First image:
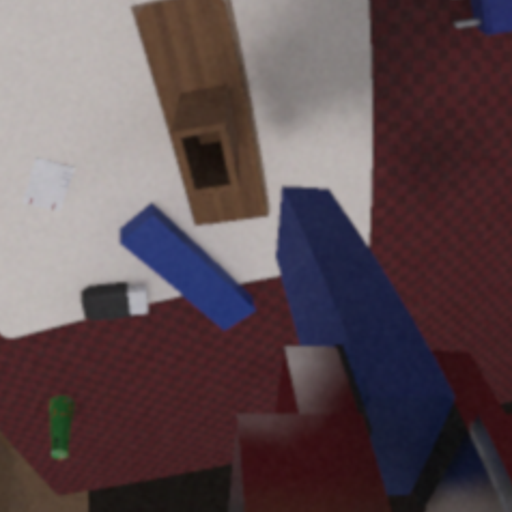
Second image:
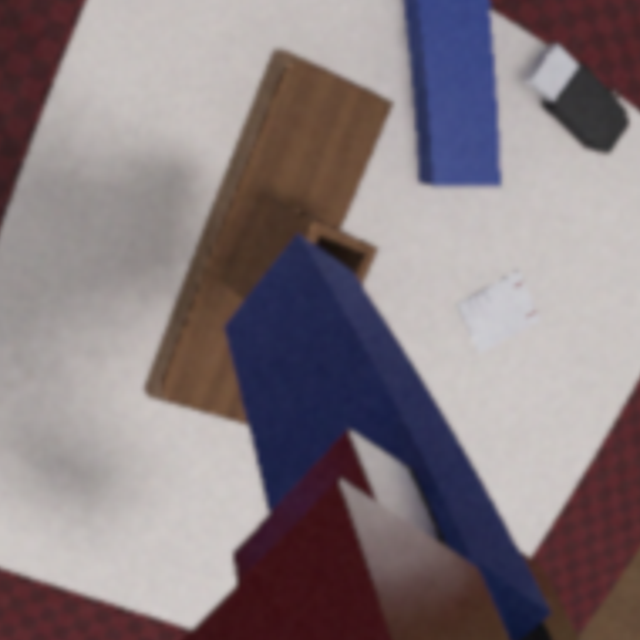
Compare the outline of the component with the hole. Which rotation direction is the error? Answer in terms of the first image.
Clockwise
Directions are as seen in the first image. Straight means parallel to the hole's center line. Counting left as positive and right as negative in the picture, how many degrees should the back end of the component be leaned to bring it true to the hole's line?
4°
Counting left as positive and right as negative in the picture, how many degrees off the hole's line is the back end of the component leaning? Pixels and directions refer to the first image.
-4°
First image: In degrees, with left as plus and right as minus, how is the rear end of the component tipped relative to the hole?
-4°
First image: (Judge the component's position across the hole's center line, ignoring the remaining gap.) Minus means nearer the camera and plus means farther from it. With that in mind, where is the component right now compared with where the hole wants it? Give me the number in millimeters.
-4.8 mm
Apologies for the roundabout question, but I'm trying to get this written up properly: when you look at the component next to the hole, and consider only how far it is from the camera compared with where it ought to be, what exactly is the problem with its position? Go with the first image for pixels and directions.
It's too close to the camera
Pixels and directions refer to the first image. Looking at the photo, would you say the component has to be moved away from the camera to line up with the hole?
Yes
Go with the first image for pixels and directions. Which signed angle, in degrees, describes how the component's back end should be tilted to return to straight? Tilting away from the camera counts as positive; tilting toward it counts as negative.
+11°
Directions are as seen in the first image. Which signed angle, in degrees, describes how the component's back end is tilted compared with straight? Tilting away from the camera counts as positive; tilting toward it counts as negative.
-11°
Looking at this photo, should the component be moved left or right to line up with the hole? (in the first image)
It should be moved left.
